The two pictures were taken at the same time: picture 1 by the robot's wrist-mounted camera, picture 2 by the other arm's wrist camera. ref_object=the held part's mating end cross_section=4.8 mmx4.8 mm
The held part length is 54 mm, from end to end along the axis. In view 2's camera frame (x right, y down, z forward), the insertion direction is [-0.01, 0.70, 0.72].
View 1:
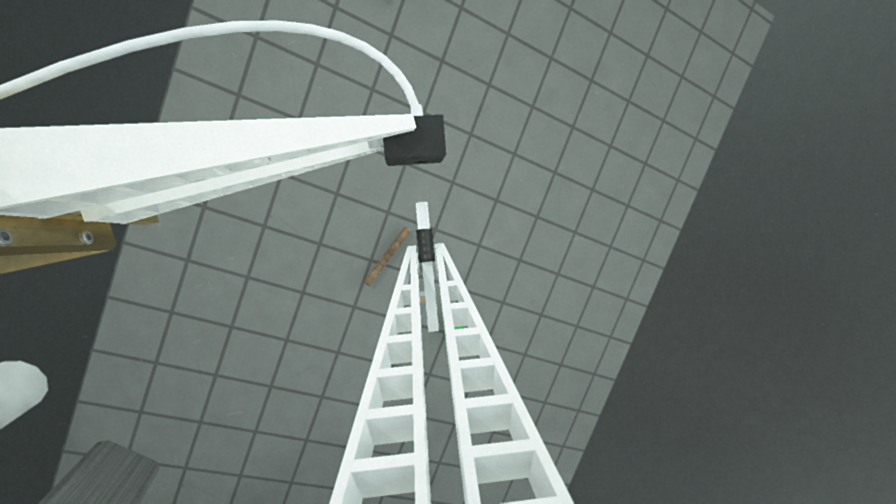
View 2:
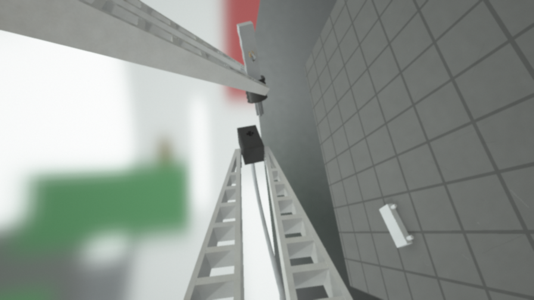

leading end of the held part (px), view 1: (421, 202)
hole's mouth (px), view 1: (421, 162)
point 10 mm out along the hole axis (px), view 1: (423, 187)
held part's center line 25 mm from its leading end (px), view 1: (427, 261)
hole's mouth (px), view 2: (250, 133)
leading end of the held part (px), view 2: (260, 114)
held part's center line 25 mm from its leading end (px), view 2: (254, 79)
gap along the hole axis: 15.9 mm
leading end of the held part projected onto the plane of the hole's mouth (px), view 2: (260, 132)
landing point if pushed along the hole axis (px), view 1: (418, 164)

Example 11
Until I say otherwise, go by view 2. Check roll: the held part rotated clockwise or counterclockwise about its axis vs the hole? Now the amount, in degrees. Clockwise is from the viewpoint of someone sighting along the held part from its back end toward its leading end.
Unclear from this view: probably between 14.0° clockwise and 20.0° counterclockwise. I'd look again from closer, or from another side.

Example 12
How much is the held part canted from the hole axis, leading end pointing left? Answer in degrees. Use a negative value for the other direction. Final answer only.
-7.2

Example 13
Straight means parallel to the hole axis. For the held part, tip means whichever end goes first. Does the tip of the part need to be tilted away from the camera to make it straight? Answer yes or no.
no

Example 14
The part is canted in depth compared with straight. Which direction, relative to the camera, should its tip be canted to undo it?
Toward the camera

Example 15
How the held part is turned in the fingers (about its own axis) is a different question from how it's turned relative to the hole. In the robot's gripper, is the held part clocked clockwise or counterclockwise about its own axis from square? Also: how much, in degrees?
Can't tell exactly from this view: somewhere between 26.0° clockwise and 8.0° counterclockwise. A closer look or another angle would help.

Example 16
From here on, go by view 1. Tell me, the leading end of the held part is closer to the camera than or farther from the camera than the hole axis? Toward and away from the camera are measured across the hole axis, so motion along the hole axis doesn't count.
farther

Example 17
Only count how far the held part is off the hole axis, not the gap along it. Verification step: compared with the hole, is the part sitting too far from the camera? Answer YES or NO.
YES
